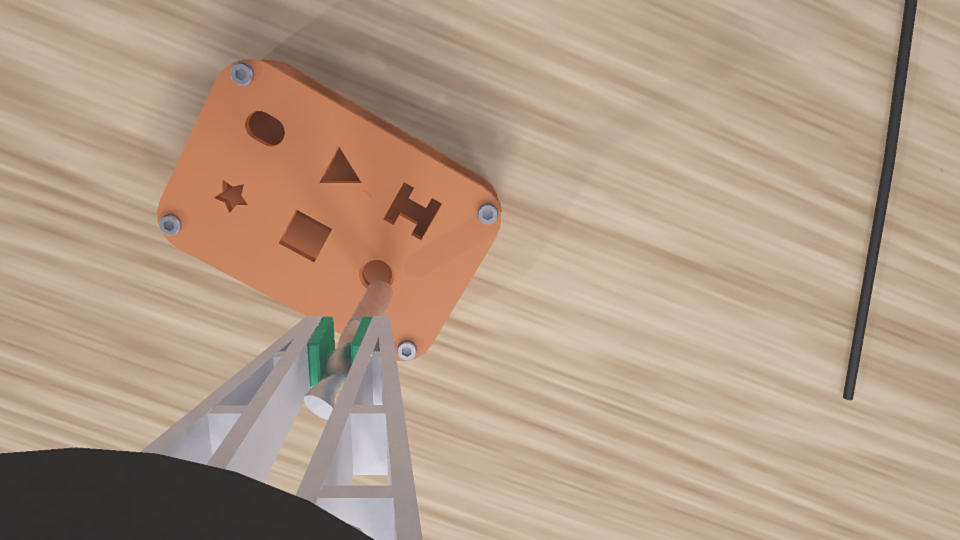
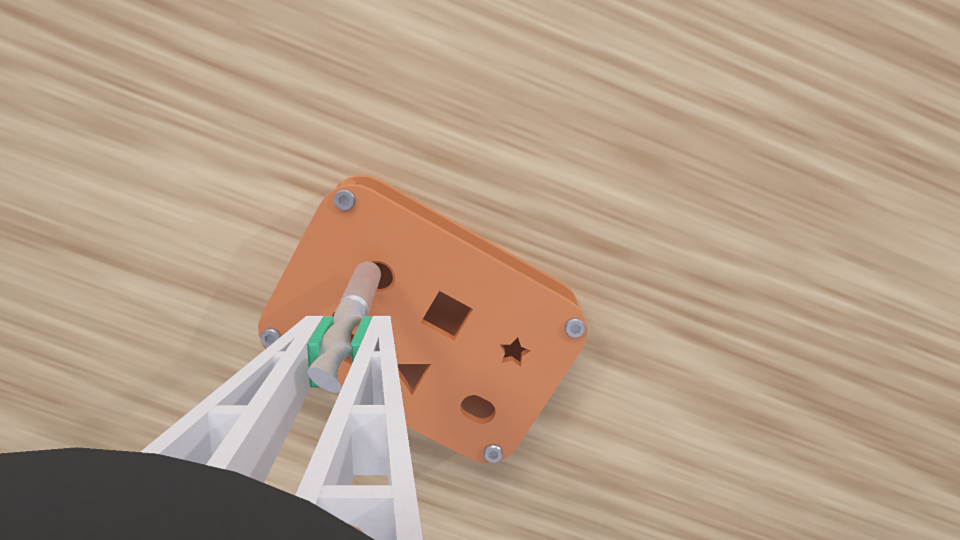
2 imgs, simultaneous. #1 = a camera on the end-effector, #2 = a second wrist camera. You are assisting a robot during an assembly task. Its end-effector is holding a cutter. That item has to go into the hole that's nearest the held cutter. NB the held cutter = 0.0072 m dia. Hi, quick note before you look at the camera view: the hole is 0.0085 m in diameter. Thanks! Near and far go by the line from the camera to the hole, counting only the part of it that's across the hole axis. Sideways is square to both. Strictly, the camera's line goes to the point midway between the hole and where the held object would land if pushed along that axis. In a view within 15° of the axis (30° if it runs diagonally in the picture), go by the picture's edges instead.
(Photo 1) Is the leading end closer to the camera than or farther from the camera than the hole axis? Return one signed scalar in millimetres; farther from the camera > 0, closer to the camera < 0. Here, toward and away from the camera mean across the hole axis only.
2
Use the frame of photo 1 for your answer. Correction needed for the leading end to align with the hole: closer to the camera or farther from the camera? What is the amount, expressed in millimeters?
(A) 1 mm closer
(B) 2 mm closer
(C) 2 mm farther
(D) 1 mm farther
B
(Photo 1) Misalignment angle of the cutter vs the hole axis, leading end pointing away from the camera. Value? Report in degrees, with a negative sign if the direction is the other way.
-1
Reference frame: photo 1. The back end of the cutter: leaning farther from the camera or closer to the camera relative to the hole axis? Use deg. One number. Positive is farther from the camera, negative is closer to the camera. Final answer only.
1
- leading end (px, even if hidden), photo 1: (380, 292)
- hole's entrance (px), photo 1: (376, 275)
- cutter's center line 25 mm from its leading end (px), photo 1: (364, 323)
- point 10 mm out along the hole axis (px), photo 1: (372, 285)
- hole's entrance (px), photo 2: (377, 278)
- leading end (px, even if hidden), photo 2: (367, 273)
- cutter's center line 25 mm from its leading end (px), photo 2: (356, 301)
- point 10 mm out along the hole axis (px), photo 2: (372, 288)
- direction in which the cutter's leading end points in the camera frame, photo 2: [-0.03, -0.27, 0.96]
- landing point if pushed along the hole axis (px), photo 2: (371, 267)
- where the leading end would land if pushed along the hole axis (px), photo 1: (383, 285)
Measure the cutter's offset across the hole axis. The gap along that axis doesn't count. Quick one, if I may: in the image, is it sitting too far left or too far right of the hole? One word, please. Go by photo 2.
left
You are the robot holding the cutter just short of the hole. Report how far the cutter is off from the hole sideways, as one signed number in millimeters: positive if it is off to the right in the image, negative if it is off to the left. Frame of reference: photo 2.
-3 mm
